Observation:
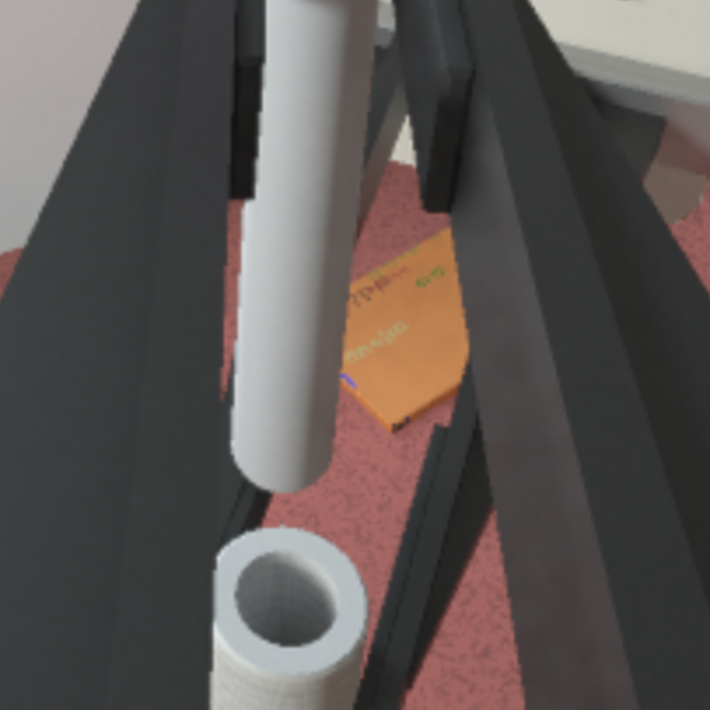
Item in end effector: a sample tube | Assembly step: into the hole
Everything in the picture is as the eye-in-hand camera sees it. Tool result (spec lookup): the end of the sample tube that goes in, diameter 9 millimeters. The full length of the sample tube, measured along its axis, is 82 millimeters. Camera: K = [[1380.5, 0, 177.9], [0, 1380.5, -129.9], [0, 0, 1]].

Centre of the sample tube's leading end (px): [281, 453]
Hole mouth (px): [286, 597]
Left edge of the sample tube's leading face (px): [236, 447]
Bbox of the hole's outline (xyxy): [235, 550, 338, 647]
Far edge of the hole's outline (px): [291, 551]
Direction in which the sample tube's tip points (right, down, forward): [-0.02, 0.89, 0.46]
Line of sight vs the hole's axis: 35°
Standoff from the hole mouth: 15.3 mm
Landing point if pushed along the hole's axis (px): [270, 566]
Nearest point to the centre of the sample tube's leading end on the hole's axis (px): [298, 484]
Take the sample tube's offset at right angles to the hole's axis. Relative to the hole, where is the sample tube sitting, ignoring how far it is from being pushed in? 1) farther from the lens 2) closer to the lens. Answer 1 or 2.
1
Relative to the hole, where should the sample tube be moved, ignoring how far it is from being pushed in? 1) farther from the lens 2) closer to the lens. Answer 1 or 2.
2
